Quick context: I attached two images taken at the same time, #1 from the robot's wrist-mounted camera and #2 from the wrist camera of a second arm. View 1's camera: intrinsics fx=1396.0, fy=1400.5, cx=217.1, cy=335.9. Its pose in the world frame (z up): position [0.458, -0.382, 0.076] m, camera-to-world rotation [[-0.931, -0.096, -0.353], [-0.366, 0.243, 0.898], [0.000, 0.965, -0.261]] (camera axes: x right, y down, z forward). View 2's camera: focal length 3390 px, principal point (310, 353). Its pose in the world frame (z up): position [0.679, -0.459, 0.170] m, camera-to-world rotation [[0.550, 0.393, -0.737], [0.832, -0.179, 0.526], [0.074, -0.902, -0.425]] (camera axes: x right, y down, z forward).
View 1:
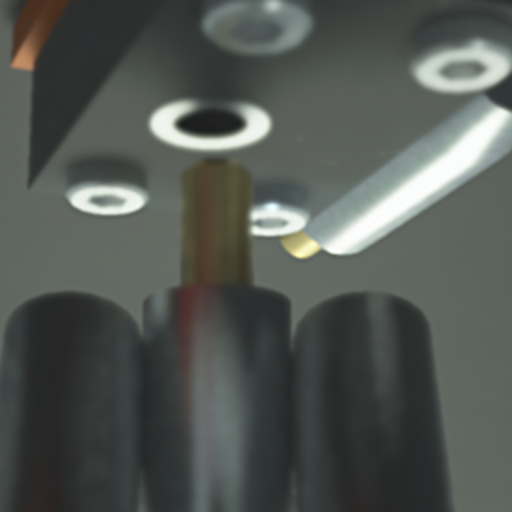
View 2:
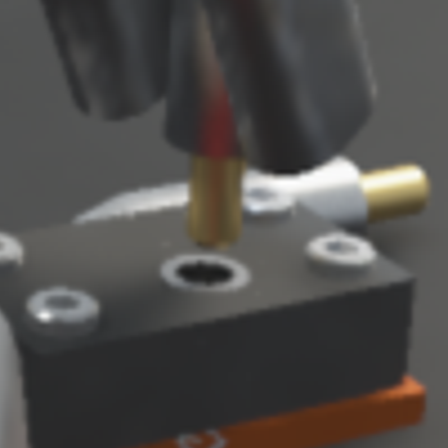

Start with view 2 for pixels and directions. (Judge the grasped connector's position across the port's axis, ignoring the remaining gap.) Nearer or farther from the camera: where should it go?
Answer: nearer
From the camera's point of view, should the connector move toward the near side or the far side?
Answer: Toward the near side.
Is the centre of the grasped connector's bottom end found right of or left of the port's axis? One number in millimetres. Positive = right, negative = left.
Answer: 0.5
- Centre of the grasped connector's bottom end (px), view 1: (216, 166)
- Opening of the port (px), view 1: (210, 124)
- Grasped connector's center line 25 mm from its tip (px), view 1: (217, 490)
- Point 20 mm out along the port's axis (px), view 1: (210, 379)
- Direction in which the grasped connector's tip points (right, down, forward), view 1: [0.00, -0.97, 0.25]
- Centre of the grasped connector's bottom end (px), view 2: (212, 241)
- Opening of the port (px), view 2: (205, 273)
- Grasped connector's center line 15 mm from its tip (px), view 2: (222, 100)
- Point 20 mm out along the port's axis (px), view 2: (217, 85)
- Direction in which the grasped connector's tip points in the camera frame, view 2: [-0.08, 0.91, 0.41]
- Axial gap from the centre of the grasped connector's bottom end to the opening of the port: 2.8 mm
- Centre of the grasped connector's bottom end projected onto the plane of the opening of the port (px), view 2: (210, 267)
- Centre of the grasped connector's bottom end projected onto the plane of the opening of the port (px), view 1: (216, 132)
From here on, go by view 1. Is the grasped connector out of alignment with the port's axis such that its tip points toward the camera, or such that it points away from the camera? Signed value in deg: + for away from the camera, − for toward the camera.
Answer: -0.7
